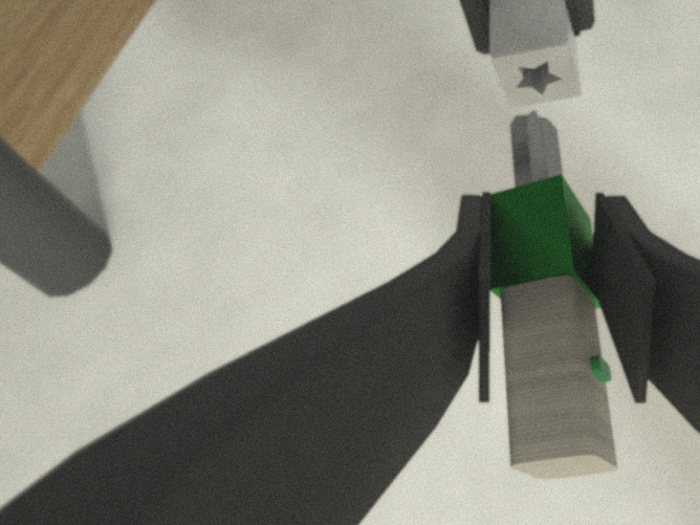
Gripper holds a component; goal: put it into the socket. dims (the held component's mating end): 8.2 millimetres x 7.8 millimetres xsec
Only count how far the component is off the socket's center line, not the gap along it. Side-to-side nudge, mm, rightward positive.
1.5 mm
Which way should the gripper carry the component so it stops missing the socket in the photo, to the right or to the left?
It should carry it to the right.
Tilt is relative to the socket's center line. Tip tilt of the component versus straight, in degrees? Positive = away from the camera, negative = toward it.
-2°
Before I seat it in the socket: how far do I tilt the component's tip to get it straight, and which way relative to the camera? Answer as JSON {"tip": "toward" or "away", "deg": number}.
{"tip": "away", "deg": 2}
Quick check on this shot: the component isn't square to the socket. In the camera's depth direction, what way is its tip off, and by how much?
Toward the camera, 2°
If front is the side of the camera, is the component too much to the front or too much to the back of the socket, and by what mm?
Too much to the front, 3.7 mm.
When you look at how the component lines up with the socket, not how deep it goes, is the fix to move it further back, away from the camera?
Yes
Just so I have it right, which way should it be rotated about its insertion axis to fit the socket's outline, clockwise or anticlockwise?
Clockwise
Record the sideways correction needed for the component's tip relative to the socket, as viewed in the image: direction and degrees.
Right, 3°
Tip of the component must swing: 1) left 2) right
2
